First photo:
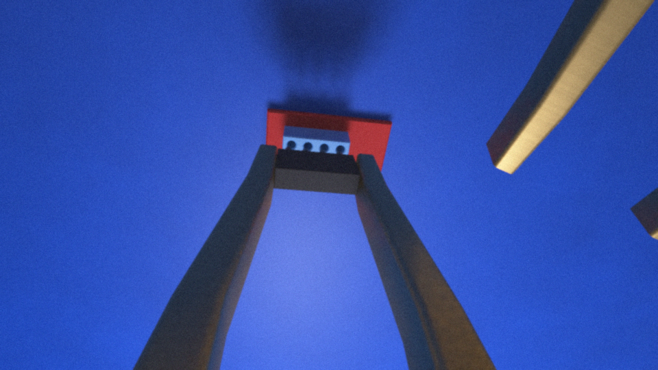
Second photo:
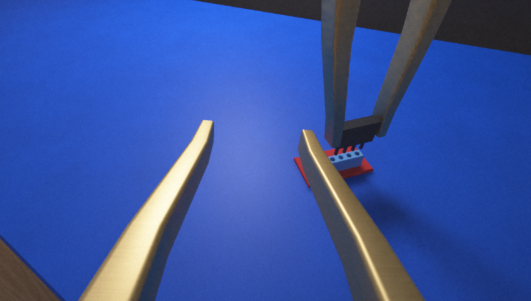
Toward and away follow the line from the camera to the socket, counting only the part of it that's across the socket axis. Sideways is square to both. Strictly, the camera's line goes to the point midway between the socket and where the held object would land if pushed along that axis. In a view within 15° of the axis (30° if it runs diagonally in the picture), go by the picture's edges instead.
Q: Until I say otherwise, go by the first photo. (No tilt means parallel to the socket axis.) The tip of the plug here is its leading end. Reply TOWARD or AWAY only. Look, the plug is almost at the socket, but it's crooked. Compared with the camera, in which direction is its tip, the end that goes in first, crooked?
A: AWAY
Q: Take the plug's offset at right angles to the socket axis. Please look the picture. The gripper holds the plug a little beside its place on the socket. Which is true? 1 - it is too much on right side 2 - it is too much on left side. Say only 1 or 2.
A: 2
